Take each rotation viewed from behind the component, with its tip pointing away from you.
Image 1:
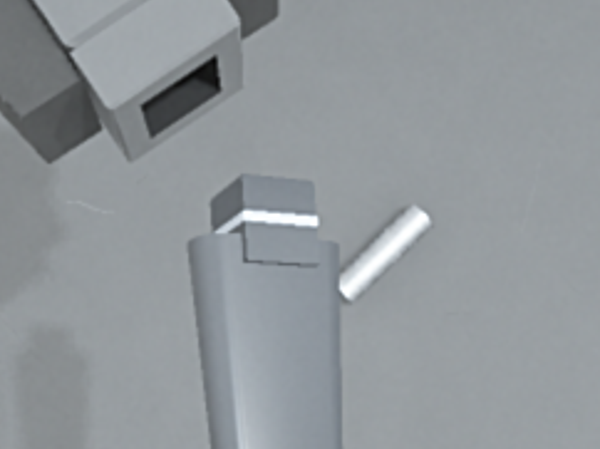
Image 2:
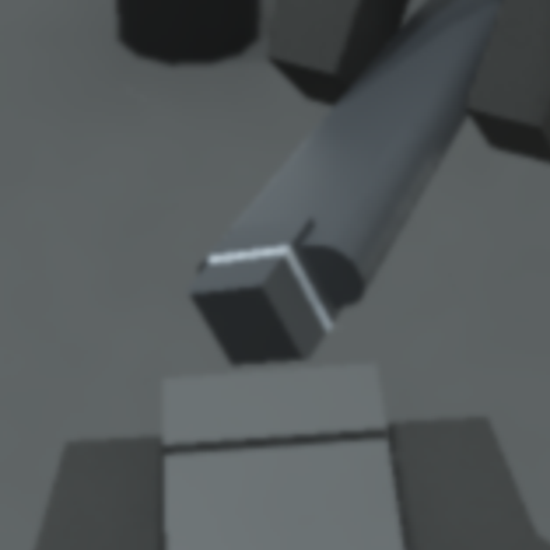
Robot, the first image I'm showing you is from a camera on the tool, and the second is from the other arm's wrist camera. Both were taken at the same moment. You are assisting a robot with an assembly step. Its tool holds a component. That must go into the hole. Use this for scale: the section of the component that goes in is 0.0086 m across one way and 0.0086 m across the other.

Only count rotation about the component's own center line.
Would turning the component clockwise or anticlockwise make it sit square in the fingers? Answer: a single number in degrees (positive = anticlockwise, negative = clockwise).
27
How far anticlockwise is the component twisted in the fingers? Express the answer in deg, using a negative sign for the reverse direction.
-27
